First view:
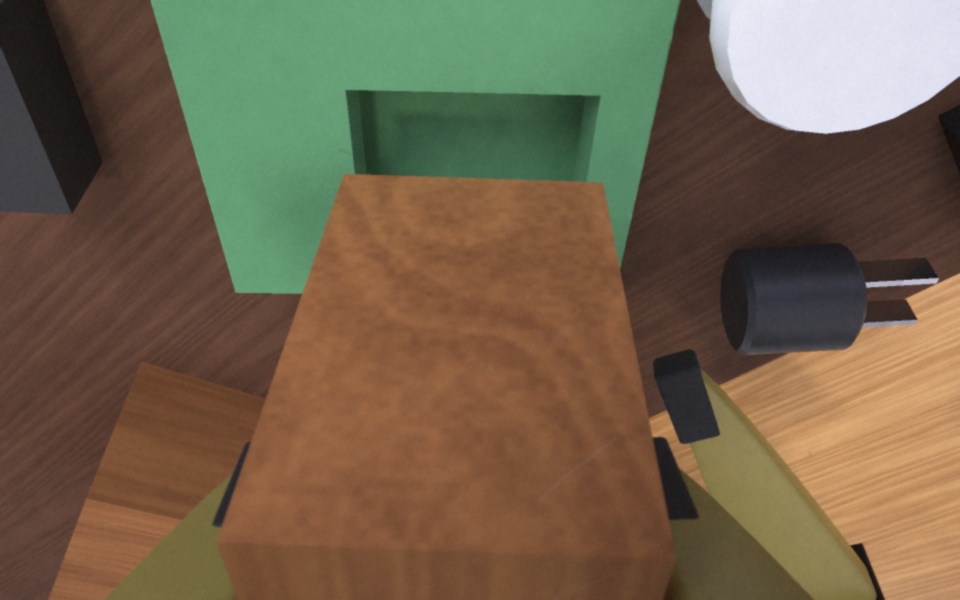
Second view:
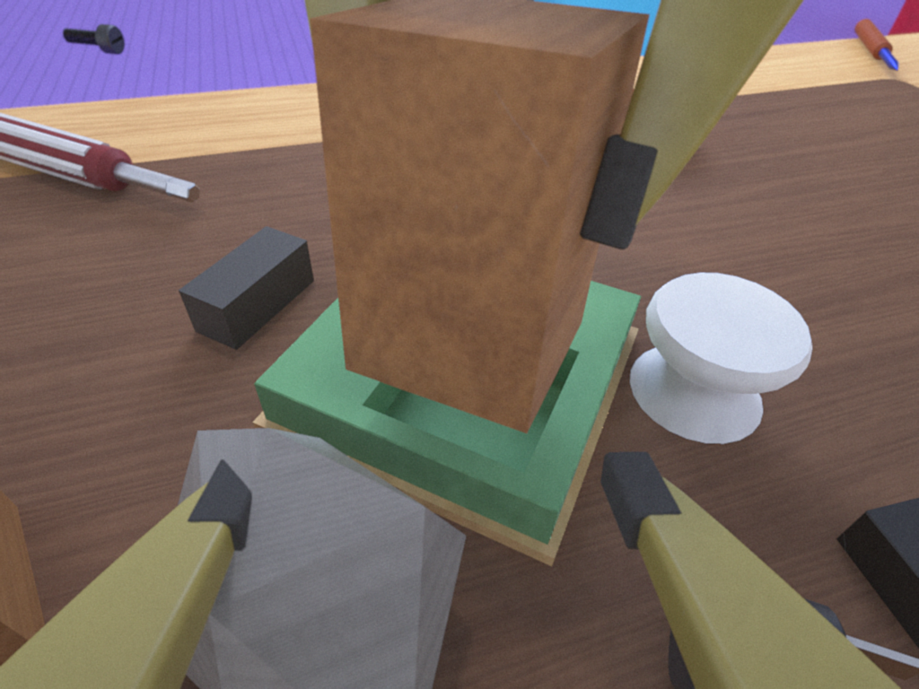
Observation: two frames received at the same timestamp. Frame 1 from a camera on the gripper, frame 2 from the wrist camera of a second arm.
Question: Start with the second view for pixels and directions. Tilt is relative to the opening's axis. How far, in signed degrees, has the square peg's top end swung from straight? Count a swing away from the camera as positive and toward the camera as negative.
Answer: +7°
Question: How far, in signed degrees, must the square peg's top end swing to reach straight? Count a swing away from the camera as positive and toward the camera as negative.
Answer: -7°
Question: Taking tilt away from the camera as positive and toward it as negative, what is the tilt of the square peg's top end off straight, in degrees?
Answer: +7°
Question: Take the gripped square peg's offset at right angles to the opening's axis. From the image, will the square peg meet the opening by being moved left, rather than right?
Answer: No
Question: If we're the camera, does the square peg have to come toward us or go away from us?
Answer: away from us
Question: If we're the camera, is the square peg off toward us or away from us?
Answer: toward us
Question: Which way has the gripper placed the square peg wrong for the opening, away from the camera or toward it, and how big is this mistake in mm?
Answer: Toward the camera, 5.2 mm.
